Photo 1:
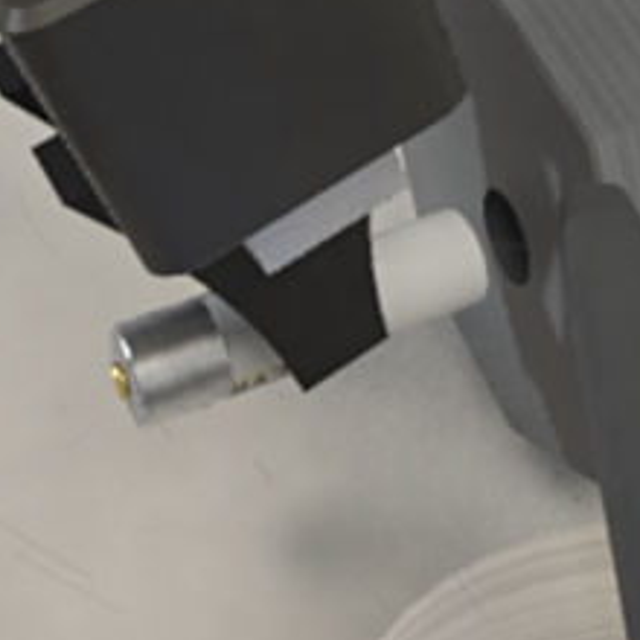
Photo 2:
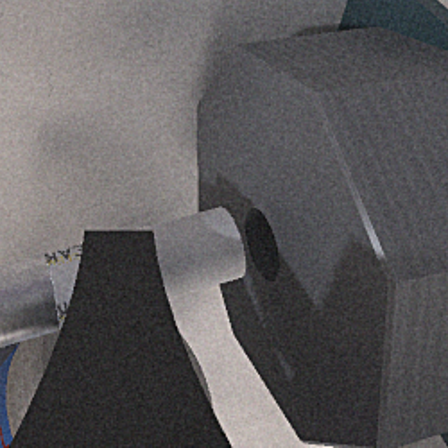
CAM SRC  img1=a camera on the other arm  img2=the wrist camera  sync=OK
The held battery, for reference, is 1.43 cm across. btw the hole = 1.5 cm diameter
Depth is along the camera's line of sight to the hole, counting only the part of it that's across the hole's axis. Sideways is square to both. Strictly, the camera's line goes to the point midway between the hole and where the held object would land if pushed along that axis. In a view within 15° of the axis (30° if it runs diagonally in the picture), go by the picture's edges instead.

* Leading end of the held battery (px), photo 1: (464,254)
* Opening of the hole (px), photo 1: (505,237)
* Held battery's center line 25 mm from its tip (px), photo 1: (305,313)
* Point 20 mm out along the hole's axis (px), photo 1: (379,280)
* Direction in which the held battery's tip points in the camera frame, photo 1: [0.86, -0.25, 0.45]
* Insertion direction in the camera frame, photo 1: [0.89, -0.25, 0.39]
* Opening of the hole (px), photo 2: (261,243)
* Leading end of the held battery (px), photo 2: (231,241)
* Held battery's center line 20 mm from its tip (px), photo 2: (140,266)
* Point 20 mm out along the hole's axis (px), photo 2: (171,263)
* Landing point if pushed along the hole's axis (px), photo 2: (259,235)
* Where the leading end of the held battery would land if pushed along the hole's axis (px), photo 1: (502,241)
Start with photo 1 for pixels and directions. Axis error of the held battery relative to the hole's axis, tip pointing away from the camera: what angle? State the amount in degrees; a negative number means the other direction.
+3.8
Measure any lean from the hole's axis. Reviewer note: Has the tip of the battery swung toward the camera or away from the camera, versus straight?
The tip has swung 3.8° away from the camera.
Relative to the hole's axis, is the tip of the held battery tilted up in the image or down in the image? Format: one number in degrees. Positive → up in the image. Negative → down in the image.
+1.1
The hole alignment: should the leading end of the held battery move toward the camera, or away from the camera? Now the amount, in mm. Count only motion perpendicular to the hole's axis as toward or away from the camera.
2 mm toward
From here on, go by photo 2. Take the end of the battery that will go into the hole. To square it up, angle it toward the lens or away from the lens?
Away from the lens
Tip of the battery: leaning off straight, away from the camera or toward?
Toward
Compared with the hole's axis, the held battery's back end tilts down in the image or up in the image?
Down
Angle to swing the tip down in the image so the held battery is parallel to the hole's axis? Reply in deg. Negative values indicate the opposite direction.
+3.1
